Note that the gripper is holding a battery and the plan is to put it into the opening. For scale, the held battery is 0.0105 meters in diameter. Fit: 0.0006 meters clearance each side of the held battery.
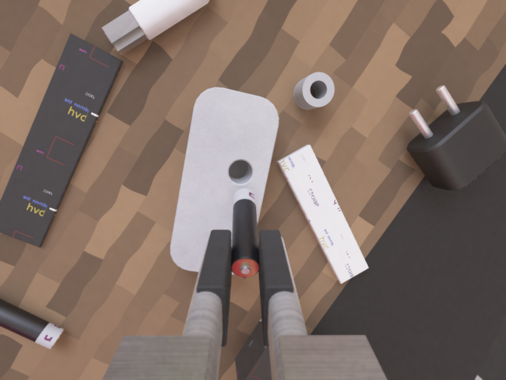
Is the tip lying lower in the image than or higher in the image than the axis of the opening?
Lower

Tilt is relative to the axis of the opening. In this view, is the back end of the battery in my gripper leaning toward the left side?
Yes

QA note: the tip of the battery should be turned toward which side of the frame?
Left

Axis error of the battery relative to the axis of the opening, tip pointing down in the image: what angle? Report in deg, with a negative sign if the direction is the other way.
-23

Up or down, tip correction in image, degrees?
Down 23°
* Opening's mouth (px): (240, 172)
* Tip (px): (244, 197)
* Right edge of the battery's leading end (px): (254, 197)
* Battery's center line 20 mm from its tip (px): (244, 224)
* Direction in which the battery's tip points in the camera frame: [-0.02, -0.55, 0.84]
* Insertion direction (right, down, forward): [-0.13, -0.18, 0.98]

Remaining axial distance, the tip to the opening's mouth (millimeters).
Can't tell exactly from nearly end-on: probably 0 to 12 mm. A side view would help.
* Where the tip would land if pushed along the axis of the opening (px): (243, 195)
